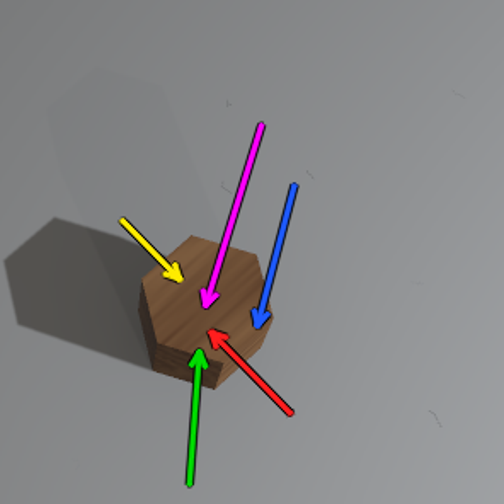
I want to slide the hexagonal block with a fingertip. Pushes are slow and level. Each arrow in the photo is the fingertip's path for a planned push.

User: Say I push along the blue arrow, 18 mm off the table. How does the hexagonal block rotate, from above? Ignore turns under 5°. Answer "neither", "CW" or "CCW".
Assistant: CW
